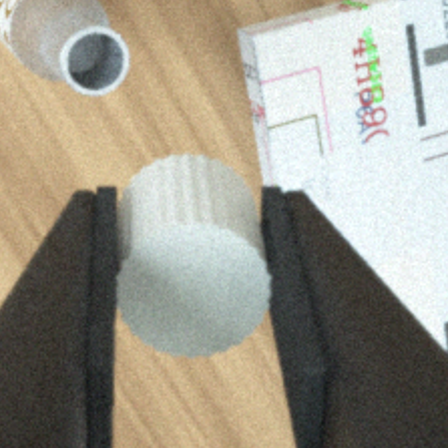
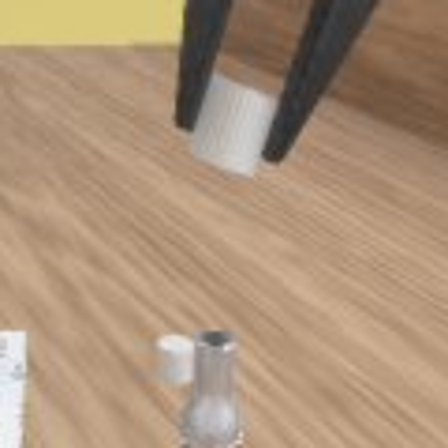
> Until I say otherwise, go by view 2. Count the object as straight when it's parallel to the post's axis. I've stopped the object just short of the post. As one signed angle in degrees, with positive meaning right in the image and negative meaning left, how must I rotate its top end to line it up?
-16°
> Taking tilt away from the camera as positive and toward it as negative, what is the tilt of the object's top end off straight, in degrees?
+8°
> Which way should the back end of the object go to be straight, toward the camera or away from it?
Toward the camera, by 8°.
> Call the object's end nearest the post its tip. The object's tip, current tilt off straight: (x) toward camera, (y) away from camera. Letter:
x
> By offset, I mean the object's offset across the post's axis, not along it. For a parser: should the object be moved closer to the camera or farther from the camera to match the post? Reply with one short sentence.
It should be moved closer to the camera.
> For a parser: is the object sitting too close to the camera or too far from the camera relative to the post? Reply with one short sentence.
It is too far from the camera.
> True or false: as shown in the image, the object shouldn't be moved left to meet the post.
True
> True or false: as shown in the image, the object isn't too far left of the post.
False
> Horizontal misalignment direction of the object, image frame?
left
